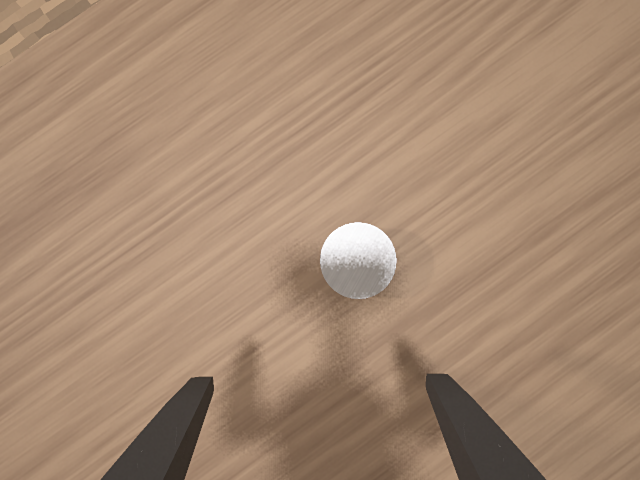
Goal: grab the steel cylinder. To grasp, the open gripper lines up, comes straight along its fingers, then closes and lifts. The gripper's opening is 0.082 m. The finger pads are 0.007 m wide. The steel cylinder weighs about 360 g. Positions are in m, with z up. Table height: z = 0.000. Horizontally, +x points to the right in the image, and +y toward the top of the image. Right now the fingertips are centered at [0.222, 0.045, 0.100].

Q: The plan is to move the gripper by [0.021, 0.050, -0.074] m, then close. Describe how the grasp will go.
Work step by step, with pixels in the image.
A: Open fingertips: [285, 254] and [425, 252]
Their height above the table: 0.025 m
Way in: clear.
The fingers overlap it by 0.007 m from their tips.
Width at the pads: 0.042 m
Once gripped, the pads press on it head-on.
Weight: about 360 g
Center of mass: [355, 260]
The pads can hold that.
Answer: It's held firmly, and lifts cleanly.
